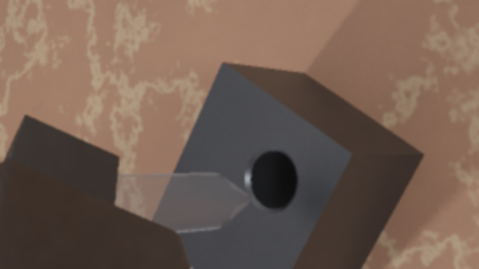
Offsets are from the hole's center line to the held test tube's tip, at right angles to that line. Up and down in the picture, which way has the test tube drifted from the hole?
Down
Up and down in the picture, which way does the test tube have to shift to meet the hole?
Up
